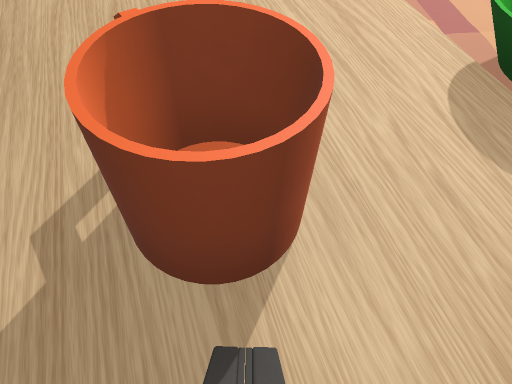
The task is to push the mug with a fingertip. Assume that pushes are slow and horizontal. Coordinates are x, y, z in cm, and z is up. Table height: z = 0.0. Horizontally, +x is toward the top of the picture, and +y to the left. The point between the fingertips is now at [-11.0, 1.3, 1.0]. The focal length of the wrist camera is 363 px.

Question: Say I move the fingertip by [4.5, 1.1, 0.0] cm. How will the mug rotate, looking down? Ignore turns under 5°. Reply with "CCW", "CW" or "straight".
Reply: straight
